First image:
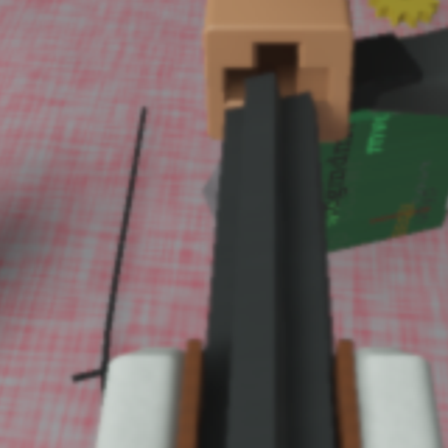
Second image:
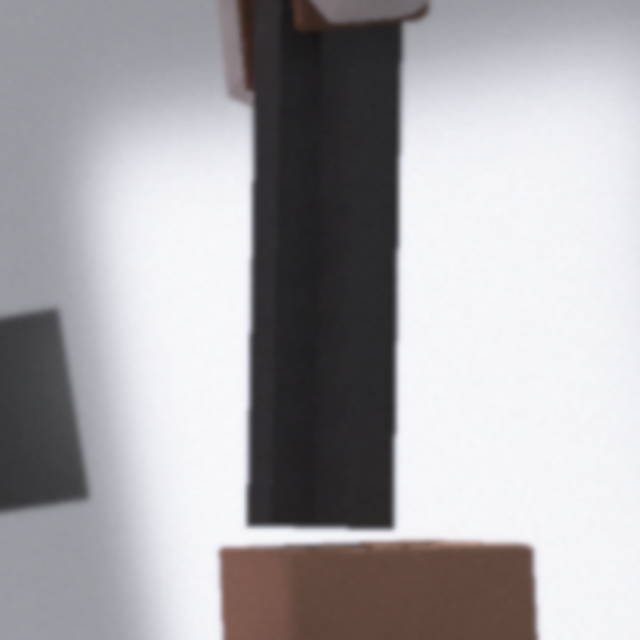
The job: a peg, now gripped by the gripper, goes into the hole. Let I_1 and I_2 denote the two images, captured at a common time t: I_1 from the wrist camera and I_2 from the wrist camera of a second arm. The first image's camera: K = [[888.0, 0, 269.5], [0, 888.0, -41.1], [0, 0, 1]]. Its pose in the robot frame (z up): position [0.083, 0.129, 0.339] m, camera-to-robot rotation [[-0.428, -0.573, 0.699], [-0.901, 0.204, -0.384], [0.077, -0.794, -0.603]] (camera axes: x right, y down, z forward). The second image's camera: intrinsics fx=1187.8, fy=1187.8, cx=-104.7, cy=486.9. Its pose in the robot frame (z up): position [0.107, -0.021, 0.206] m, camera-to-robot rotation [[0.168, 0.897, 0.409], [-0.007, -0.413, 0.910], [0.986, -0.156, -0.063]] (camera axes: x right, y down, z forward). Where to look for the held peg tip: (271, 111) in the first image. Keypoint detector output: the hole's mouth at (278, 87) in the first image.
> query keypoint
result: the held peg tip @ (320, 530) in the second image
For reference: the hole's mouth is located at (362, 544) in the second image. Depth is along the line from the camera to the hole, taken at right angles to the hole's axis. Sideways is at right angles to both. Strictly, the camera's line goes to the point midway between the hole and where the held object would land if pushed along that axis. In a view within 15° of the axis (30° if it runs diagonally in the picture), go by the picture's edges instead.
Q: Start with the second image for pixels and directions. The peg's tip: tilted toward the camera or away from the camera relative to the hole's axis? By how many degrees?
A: 1 degree toward
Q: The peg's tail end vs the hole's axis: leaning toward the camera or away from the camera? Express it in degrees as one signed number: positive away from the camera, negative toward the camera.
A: 1
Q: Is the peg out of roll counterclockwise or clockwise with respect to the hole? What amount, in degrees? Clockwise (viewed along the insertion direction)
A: 15 degrees counterclockwise
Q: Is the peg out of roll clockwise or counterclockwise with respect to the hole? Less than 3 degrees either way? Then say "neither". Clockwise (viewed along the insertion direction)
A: counterclockwise
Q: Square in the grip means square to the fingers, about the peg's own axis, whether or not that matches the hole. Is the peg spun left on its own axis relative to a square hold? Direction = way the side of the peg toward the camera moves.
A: no
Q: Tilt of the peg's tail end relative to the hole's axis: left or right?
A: right
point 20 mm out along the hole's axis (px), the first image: (279, 181)
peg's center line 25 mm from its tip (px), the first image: (270, 229)
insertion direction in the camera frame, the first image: [0.00, -0.51, 0.86]
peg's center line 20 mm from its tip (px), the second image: (323, 323)
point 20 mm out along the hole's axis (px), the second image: (352, 335)
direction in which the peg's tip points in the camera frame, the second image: [-0.03, 1.00, -0.03]
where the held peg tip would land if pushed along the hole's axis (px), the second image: (320, 545)
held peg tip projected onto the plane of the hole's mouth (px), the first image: (271, 105)
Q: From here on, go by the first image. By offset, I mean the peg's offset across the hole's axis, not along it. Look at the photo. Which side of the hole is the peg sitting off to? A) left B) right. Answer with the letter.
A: A
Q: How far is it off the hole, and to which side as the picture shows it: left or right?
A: 1.1 mm to the left
